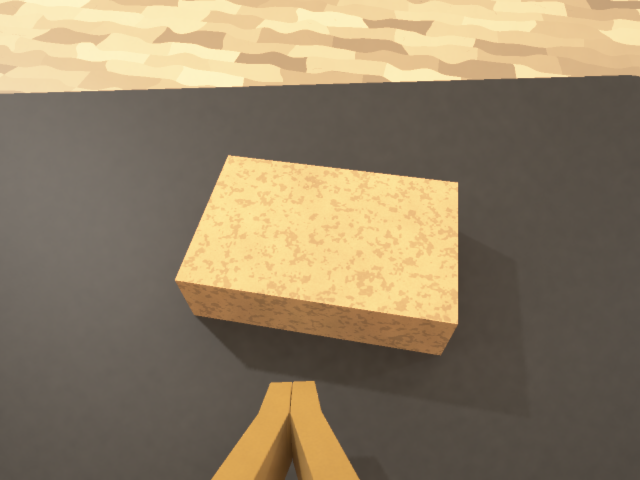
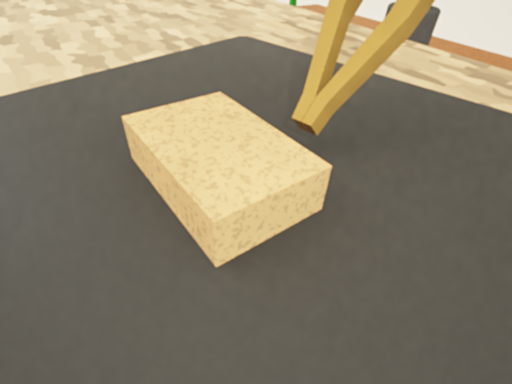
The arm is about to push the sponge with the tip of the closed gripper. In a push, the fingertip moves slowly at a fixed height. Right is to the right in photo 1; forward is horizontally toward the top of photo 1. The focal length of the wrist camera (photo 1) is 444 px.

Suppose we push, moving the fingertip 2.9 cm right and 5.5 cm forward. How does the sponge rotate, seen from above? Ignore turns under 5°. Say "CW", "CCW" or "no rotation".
CCW

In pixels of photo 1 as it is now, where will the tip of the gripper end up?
[366, 268]

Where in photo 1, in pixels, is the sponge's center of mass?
[327, 248]

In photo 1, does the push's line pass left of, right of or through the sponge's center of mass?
Right of it

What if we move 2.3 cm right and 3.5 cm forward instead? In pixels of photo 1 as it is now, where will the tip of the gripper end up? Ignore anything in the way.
[355, 312]
